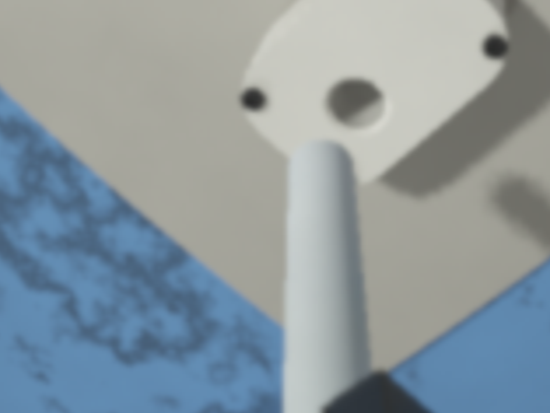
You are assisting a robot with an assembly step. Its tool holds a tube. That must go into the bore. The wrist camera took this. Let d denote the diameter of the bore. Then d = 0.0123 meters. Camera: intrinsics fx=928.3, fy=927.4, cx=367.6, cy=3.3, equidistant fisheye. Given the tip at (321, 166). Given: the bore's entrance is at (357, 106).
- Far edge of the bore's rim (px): (350, 130)
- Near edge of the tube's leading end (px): (328, 139)
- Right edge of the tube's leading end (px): (352, 172)
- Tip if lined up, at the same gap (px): (337, 182)
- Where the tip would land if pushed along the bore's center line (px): (343, 92)
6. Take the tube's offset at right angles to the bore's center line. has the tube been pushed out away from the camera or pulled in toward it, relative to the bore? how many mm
pulled in toward the camera, 2.4 mm
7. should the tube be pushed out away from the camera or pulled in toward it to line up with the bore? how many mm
pushed out away from the camera, 2.4 mm
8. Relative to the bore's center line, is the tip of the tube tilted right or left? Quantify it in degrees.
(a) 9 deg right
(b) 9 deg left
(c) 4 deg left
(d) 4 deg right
b
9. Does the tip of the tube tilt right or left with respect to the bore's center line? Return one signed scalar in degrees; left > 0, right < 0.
+9
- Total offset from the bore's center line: 4.4 mm
